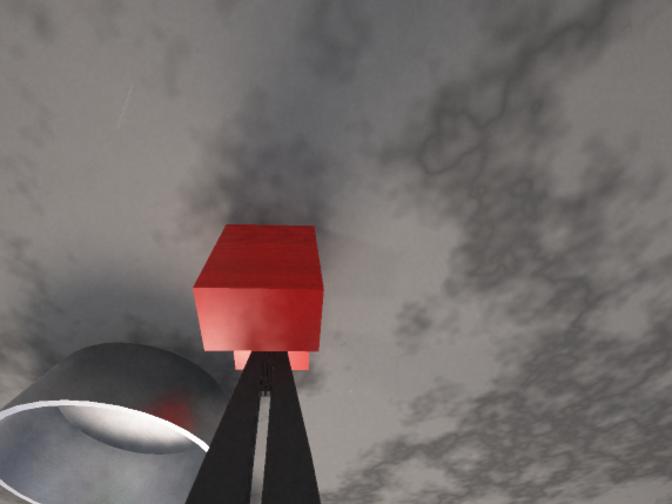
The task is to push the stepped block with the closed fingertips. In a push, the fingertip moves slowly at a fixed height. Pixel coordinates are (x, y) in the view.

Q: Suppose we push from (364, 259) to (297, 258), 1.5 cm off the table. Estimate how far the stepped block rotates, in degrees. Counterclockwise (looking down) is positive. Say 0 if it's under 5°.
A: 21
